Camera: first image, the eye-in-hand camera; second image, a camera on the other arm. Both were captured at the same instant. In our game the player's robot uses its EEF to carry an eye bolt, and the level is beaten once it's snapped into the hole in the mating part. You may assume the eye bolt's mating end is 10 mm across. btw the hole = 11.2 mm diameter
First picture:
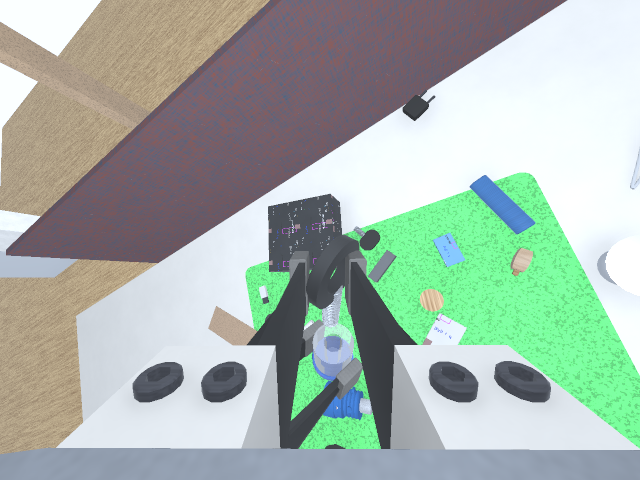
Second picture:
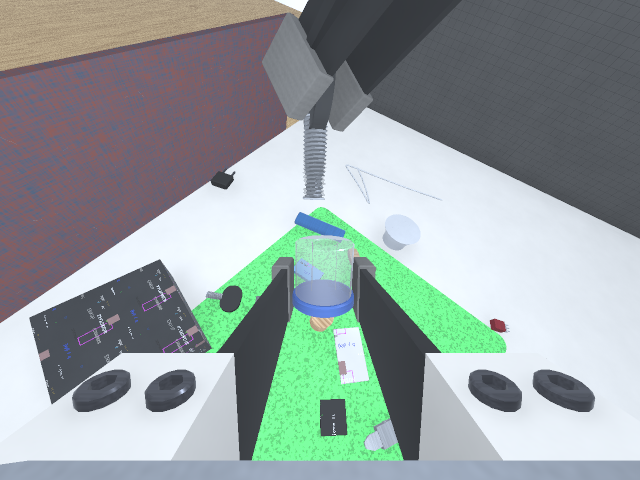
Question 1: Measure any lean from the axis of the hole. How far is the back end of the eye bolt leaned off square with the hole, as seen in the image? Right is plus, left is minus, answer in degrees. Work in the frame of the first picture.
2°
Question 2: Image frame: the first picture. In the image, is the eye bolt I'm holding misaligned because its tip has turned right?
No
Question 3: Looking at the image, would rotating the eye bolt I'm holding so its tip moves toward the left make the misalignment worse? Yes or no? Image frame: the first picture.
Yes
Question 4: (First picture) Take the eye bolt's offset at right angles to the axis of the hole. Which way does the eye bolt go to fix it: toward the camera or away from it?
Toward the camera, 5.2 mm.
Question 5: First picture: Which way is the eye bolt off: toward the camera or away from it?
Away from the camera, 5.2 mm.
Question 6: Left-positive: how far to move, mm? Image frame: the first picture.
-2.3 mm
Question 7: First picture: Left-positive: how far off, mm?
2.3 mm
